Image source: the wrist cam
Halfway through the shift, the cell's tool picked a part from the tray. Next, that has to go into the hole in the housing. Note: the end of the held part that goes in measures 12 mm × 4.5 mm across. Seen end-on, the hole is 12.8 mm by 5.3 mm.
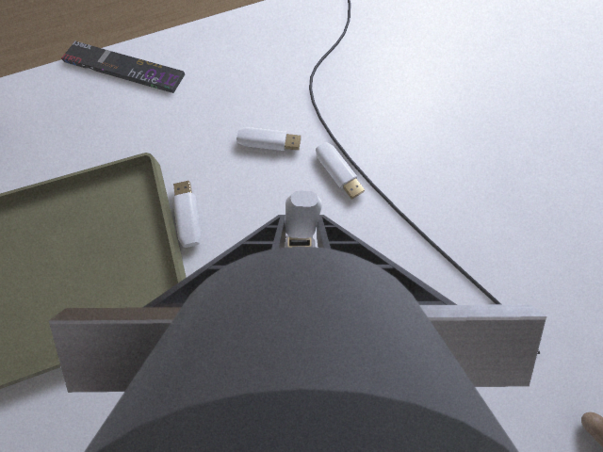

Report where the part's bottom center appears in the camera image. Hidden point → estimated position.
x=299, y=236

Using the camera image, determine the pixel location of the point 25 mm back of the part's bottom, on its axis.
x=301, y=220

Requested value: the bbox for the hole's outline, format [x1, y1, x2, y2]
[289, 237, 310, 246]

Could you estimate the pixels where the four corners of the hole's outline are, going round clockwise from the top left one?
x=289, y=238, x=309, y=237, x=310, y=245, x=289, y=246

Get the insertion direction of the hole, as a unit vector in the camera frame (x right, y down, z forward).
[-0.02, 0.35, 0.94]

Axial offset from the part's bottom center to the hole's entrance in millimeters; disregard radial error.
11 mm

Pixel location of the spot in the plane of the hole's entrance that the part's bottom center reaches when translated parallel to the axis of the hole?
x=299, y=241

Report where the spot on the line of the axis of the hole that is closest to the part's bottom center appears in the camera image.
x=299, y=236

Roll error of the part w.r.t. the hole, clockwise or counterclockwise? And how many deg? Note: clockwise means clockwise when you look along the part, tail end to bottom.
2 degrees clockwise

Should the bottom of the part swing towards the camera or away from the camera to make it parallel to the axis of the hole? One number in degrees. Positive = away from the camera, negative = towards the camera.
0

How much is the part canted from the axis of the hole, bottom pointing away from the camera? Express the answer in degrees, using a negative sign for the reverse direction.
0

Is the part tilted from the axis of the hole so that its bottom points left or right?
left

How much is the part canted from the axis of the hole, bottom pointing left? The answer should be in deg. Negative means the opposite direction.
3
